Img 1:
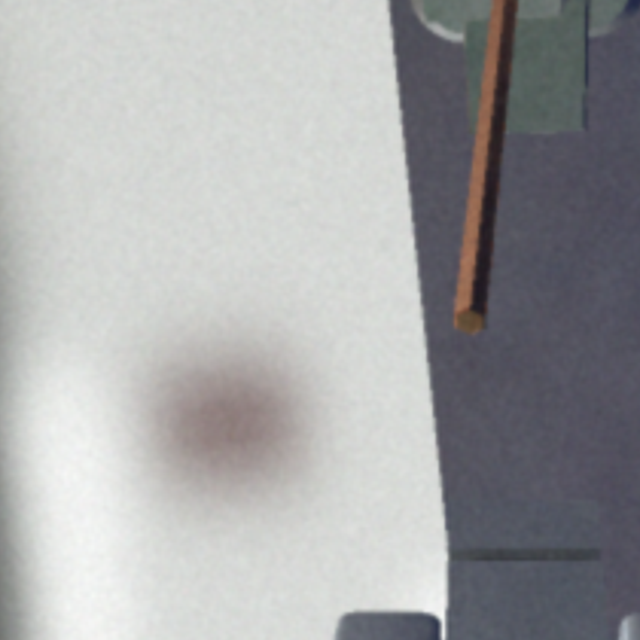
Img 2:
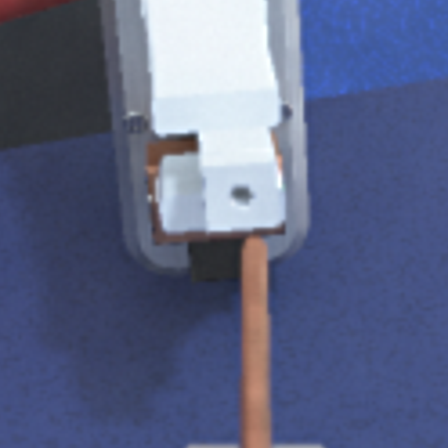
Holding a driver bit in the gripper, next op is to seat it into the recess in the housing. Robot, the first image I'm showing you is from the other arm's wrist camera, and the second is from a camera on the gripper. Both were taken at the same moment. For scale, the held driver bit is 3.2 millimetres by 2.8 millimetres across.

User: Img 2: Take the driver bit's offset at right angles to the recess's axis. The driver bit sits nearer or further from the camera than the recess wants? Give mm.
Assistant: Nearer, 3.9 mm.

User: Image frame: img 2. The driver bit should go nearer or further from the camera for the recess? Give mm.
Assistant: Further, 3.9 mm.

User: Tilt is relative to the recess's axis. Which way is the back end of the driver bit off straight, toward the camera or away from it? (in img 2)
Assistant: Away from the camera, by 4°.

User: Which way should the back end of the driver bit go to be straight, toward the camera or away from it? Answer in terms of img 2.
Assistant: Toward the camera, by 4°.

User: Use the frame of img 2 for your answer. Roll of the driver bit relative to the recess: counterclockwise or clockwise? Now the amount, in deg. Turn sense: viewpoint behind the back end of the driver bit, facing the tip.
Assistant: 0°

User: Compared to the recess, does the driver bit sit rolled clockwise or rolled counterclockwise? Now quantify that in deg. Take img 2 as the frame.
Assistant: 0°

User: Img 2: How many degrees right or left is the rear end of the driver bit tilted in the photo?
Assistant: 5° left.
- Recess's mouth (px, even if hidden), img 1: (520, 553)
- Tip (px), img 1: (469, 322)
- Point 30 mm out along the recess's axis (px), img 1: (514, 309)
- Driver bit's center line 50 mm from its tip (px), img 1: (504, 14)
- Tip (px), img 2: (254, 245)
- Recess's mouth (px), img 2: (241, 196)
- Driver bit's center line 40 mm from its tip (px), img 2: (255, 416)
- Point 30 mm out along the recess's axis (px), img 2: (255, 277)
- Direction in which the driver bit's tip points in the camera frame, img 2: [0.00, -0.43, 0.90]
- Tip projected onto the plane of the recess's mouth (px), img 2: (241, 172)
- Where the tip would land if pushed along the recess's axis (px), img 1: (467, 556)

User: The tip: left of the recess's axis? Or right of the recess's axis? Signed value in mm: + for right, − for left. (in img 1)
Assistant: -4.0

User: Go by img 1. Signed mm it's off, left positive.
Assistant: 4.0 mm
